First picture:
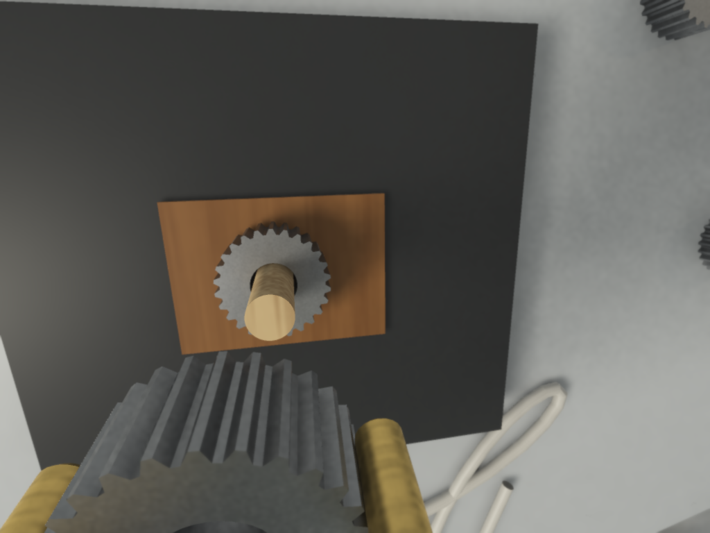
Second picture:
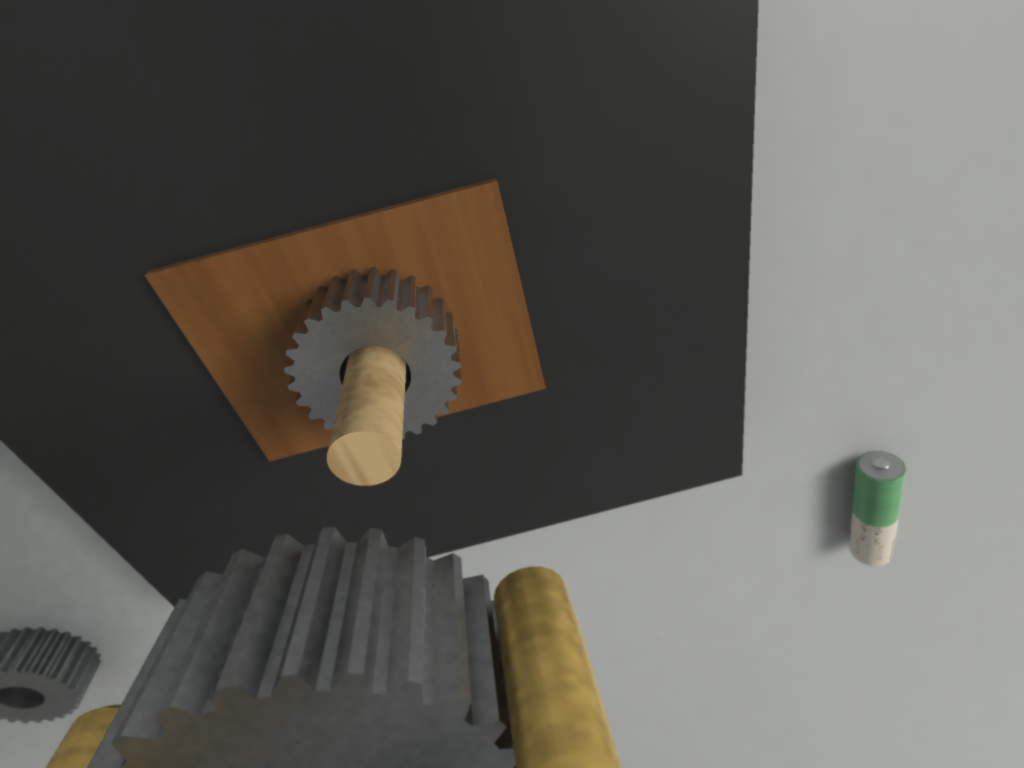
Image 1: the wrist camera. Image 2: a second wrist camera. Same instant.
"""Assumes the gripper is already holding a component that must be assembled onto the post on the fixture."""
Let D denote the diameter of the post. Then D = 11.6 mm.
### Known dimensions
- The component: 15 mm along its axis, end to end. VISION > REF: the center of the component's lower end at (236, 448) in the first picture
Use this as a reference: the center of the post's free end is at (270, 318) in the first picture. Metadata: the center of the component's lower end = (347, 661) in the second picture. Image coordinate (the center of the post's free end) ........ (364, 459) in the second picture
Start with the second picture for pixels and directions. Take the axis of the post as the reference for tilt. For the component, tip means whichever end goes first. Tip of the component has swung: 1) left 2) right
2

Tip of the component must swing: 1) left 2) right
1

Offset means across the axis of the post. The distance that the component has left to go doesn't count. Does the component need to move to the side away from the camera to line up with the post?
Yes

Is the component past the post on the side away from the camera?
No

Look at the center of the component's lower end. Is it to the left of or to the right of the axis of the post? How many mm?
1.1 mm right

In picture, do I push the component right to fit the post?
No

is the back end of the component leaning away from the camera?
no

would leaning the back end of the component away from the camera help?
yes
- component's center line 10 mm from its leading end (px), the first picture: (224, 519)
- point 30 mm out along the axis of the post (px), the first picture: (261, 392)
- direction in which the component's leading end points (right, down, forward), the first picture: [-0.14, -0.41, 0.90]
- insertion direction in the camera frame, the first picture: [-0.18, -0.26, 0.95]
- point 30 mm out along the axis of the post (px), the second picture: (340, 633)
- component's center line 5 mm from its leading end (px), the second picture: (339, 708)
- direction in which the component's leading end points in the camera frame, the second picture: [-0.14, -0.41, 0.90]
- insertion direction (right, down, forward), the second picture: [-0.14, -0.56, 0.82]
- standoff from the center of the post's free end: 36.4 mm
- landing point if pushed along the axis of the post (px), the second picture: (374, 433)
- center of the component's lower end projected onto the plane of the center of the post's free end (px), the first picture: (256, 336)

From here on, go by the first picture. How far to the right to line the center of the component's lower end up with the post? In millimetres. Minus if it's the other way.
+2.3

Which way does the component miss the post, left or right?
left
